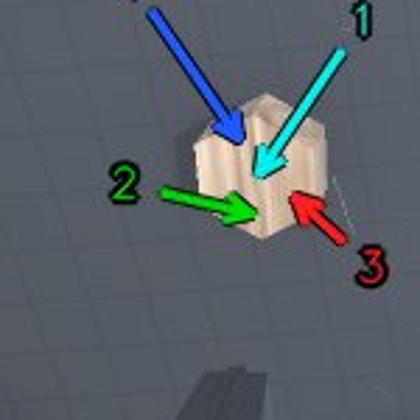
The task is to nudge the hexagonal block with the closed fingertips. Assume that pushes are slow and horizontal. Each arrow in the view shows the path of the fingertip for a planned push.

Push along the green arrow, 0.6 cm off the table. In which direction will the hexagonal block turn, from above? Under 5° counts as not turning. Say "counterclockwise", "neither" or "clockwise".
counterclockwise
